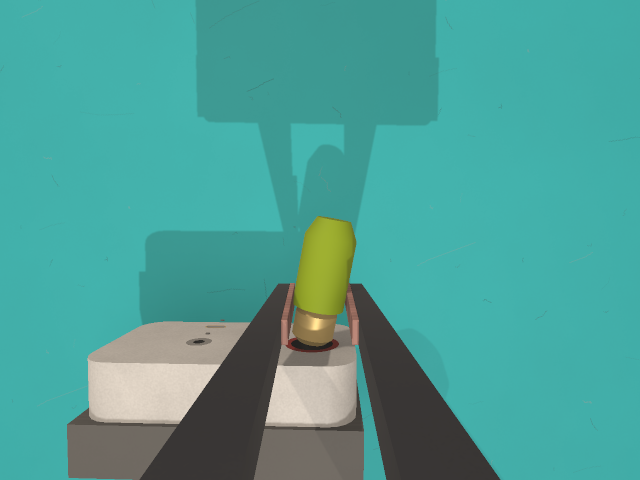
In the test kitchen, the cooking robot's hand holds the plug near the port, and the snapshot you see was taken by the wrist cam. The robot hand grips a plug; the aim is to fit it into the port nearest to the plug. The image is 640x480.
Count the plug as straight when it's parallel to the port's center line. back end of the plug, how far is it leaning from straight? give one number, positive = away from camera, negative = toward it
-3.9°
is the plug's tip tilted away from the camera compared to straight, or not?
yes
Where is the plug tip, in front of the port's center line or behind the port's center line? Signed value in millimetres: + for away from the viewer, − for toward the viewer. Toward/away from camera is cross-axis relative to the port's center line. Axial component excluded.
-3
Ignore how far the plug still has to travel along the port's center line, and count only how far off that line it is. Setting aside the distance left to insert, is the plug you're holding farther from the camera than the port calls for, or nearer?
Nearer
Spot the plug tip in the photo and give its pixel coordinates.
x=311, y=340
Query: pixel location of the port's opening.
x=312, y=343
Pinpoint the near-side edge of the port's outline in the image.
x=311, y=350
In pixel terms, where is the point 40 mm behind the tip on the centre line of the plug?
x=330, y=240
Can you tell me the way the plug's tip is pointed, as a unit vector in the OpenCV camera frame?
[-0.18, 0.98, 0.11]
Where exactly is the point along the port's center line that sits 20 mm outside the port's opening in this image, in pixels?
x=312, y=293
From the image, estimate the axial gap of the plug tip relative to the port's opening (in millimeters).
2 mm
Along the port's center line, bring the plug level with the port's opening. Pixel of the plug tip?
x=311, y=346
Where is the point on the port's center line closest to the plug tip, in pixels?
x=312, y=337
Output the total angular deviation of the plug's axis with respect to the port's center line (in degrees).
10.8°
